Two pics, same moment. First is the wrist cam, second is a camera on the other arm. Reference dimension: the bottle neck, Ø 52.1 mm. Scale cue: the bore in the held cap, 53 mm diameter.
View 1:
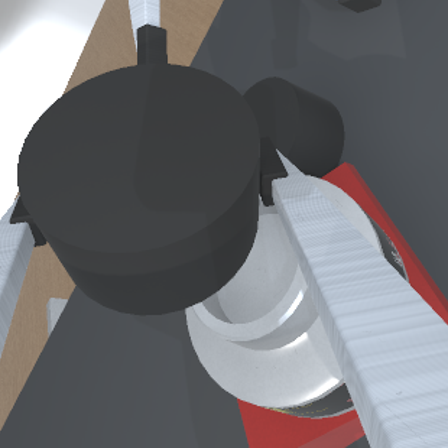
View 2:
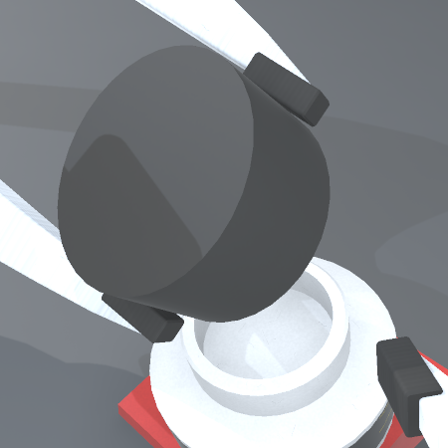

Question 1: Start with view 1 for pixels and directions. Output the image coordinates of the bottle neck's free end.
[243, 256]
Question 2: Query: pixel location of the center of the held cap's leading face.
[158, 212]
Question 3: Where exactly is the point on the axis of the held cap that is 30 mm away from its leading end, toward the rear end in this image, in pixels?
[139, 143]
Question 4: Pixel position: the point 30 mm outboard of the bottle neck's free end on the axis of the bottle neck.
[189, 223]
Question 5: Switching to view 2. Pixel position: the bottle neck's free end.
[262, 317]
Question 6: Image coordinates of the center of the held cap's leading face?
[231, 213]
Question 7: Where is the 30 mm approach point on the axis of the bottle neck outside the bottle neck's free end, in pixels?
[246, 254]
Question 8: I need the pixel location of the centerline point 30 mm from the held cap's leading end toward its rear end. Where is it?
[149, 170]
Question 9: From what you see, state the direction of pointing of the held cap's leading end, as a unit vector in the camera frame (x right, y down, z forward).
[0.56, 0.21, 0.81]
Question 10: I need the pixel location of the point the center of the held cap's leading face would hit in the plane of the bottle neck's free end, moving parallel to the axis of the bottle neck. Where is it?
[257, 311]
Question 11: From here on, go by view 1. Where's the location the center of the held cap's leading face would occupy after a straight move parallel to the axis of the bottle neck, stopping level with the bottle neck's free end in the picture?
[244, 264]
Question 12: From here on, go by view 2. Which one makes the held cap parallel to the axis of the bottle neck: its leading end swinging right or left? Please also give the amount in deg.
Left, 30°
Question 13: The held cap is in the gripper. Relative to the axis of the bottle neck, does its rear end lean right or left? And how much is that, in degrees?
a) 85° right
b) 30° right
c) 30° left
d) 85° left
c
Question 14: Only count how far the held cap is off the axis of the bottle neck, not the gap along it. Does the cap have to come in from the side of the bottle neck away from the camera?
Yes
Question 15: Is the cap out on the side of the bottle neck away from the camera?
Yes
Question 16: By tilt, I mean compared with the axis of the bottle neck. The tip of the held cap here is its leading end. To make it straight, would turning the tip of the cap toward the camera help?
Yes
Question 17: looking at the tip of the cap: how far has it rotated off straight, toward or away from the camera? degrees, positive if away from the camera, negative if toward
+14°
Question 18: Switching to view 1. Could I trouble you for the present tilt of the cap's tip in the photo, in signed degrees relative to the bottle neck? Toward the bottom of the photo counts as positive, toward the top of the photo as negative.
+22°
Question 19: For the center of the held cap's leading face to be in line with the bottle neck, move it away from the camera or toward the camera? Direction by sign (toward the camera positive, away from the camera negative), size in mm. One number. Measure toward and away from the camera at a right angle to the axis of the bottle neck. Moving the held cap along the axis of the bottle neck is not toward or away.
-1.8
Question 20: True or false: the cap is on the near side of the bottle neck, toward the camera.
True
